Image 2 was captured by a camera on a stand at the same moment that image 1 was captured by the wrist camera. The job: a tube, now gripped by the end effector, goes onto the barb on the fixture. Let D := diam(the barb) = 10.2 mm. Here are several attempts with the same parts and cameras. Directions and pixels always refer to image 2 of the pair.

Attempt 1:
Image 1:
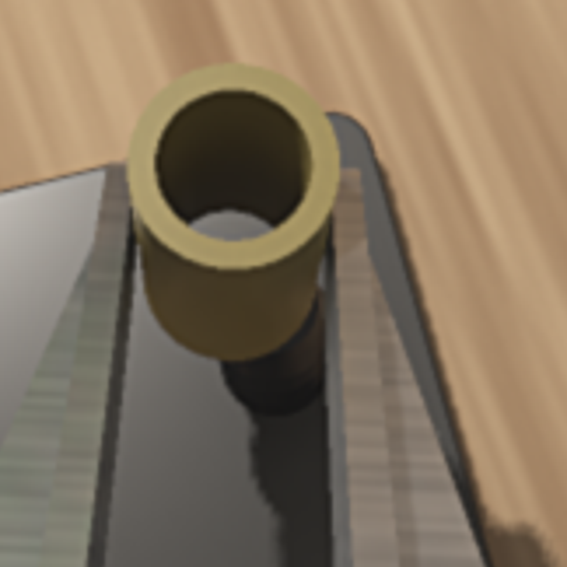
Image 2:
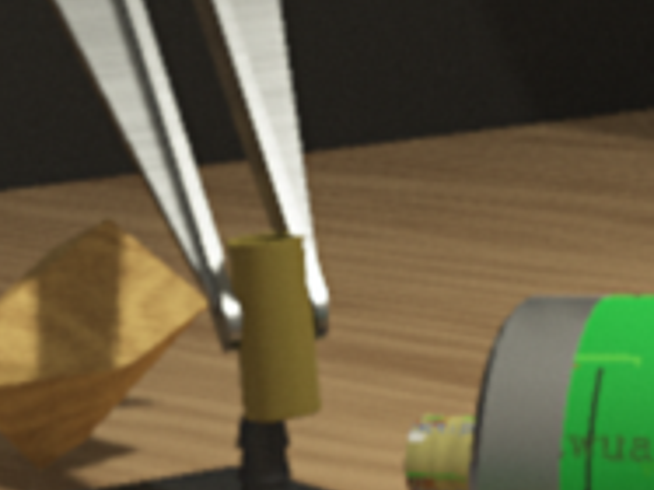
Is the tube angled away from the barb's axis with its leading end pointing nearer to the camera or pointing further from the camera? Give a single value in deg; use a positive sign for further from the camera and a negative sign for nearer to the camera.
1
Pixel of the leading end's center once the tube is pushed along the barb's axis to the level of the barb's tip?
(282, 415)
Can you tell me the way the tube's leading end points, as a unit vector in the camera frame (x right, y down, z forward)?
[0.09, 0.99, 0.12]
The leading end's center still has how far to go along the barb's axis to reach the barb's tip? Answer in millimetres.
0 mm

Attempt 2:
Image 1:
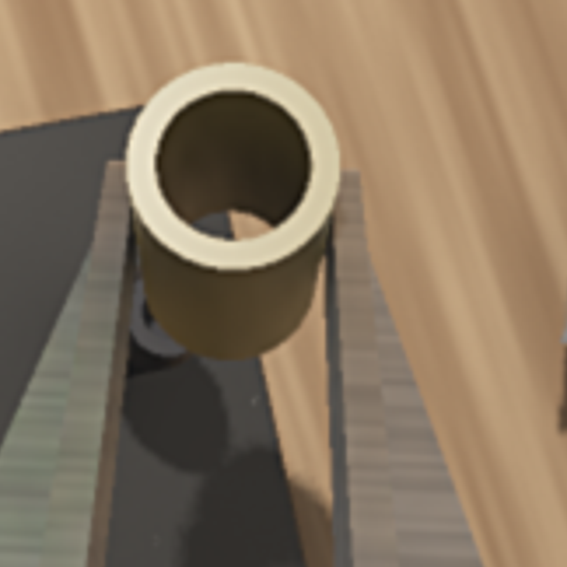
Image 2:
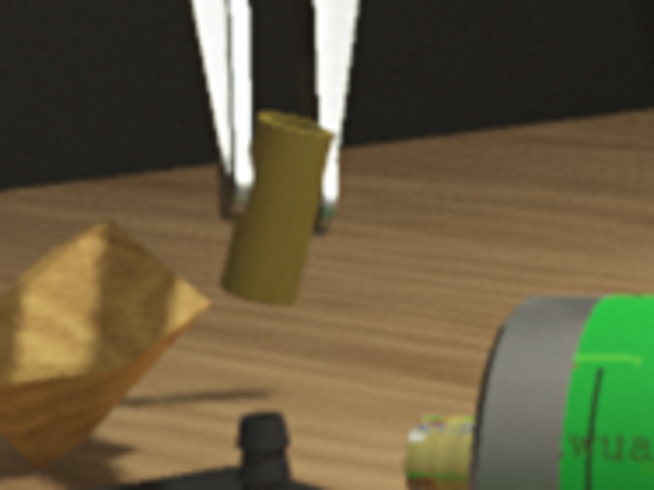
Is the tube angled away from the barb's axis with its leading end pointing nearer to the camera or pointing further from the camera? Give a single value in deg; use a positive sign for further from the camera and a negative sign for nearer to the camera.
4
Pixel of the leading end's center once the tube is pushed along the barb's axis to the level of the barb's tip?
(263, 416)
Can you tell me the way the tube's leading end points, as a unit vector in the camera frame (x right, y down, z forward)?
[-0.23, 0.96, 0.15]
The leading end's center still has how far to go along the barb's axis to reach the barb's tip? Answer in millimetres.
22 mm

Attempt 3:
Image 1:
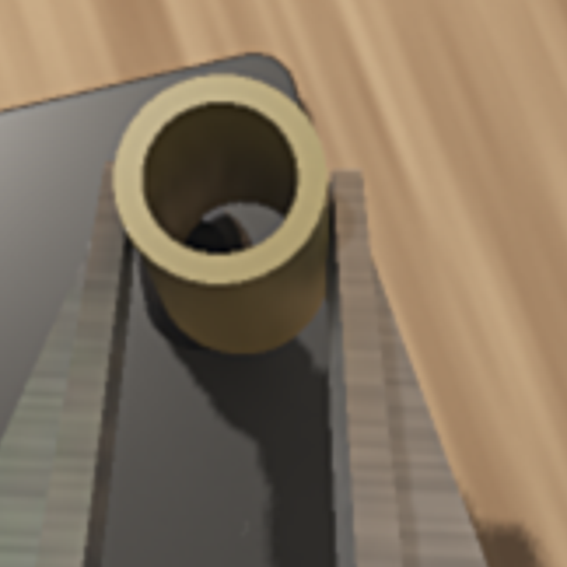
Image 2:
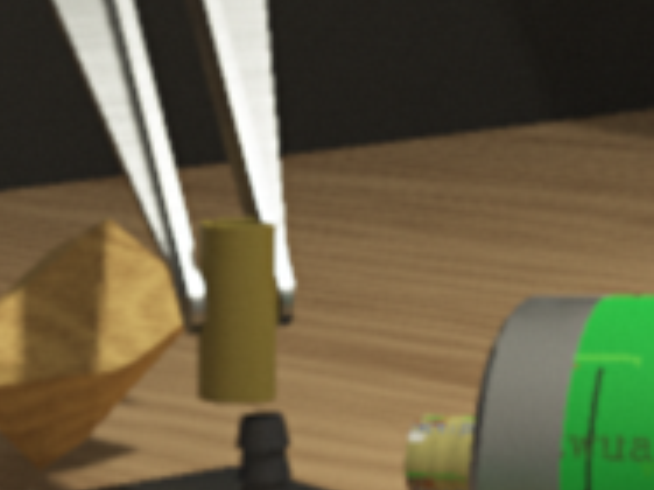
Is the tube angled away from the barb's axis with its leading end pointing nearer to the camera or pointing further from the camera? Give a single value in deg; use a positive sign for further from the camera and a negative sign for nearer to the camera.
-1
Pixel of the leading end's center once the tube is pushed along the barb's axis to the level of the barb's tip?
(237, 415)
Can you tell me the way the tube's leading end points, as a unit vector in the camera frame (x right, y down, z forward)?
[-0.02, 1.00, 0.08]
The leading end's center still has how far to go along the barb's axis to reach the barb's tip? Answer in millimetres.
3 mm

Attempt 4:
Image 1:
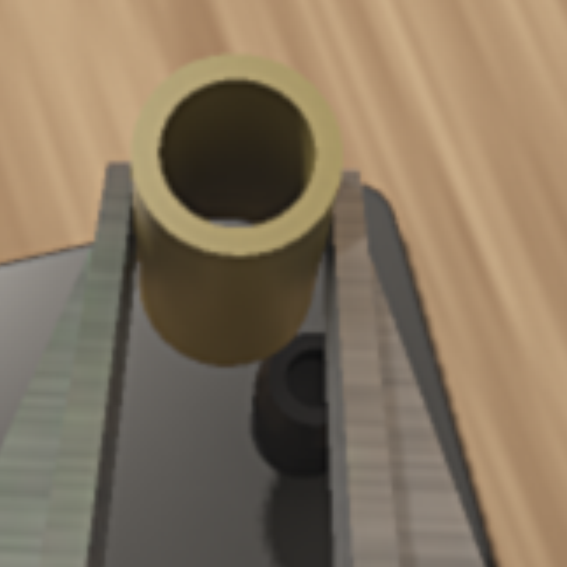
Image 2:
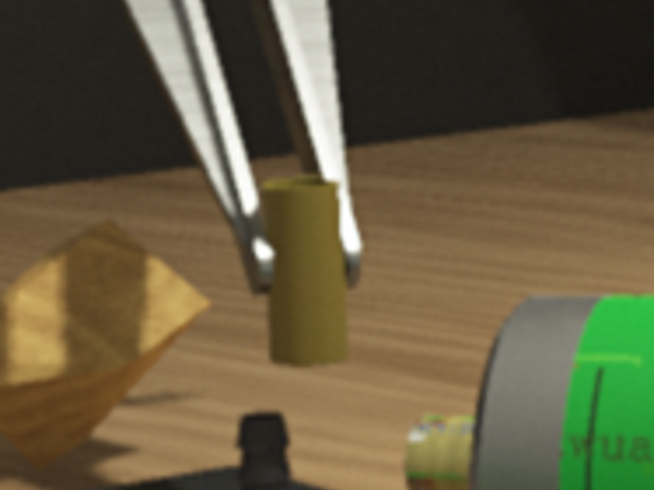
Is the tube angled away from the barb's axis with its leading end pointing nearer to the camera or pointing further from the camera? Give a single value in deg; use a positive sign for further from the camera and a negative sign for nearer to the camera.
2
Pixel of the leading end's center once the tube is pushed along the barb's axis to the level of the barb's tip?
(312, 416)
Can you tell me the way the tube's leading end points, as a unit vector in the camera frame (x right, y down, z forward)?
[0.04, 0.99, 0.14]
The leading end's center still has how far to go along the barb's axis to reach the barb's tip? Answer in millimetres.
10 mm

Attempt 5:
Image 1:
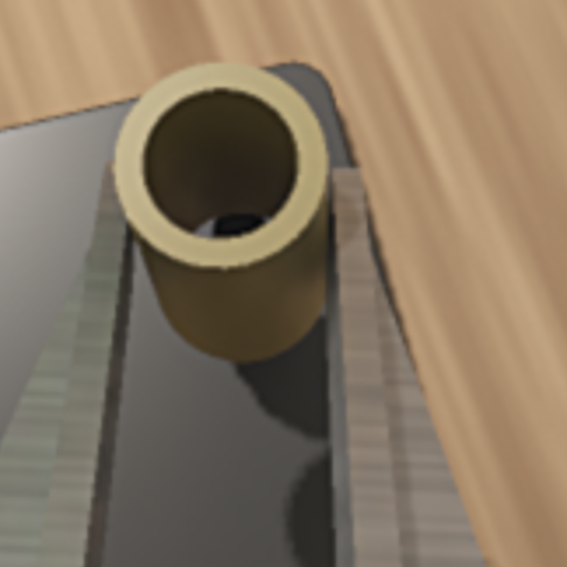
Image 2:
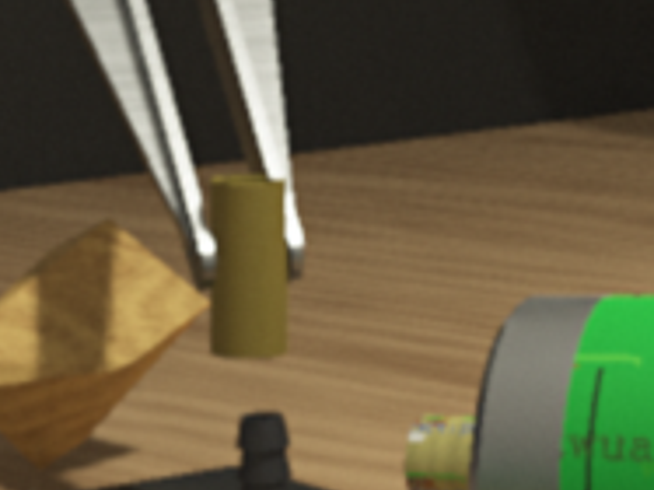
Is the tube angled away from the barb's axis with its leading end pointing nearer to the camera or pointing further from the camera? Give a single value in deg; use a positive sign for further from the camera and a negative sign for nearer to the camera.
-1
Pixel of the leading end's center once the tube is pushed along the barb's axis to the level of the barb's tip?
(251, 409)
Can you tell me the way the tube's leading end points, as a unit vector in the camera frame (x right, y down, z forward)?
[0.00, 1.00, 0.09]
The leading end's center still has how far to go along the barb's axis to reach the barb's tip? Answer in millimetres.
10 mm

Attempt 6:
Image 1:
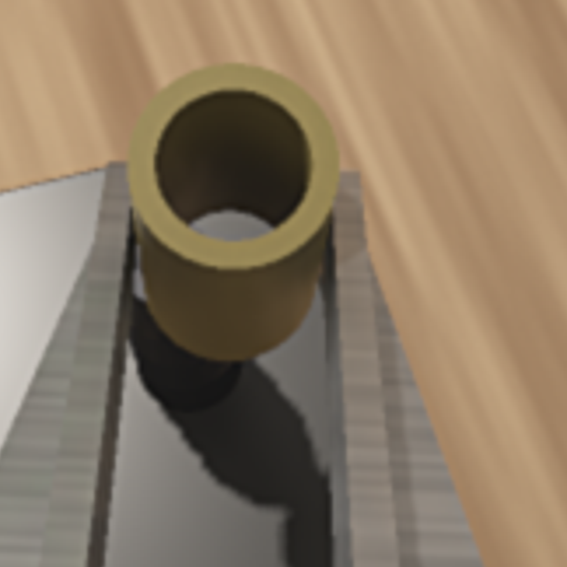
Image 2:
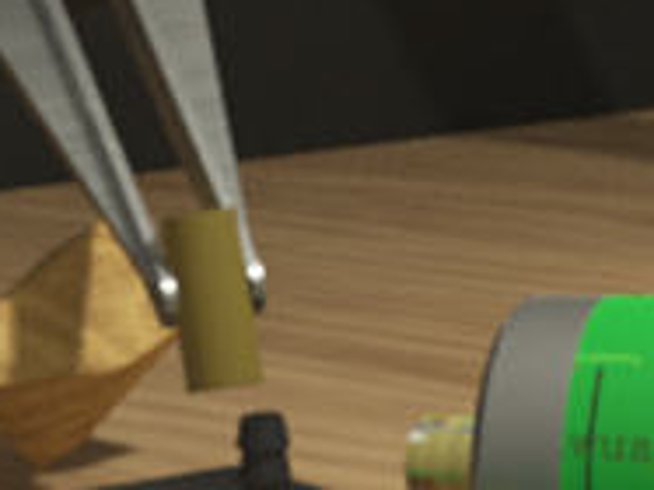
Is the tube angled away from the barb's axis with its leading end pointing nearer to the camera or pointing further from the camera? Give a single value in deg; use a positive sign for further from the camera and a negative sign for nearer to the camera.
-8
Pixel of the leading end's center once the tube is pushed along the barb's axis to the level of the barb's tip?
(226, 415)
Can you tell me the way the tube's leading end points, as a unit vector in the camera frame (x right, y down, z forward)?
[0.16, 0.99, -0.04]
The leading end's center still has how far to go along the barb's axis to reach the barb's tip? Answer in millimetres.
5 mm
